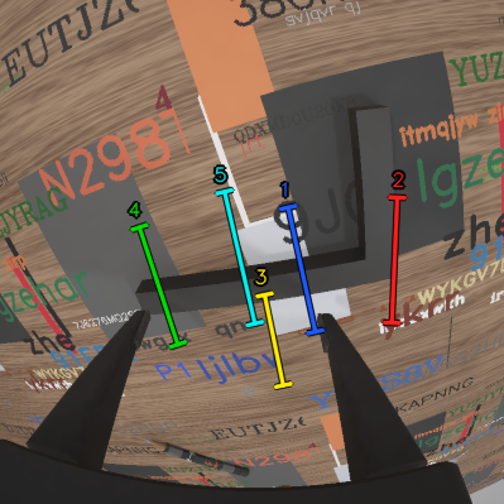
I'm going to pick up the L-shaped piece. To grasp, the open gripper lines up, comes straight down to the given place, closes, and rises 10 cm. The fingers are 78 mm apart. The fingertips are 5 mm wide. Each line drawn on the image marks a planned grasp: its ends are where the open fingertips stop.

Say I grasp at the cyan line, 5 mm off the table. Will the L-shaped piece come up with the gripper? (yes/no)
yes
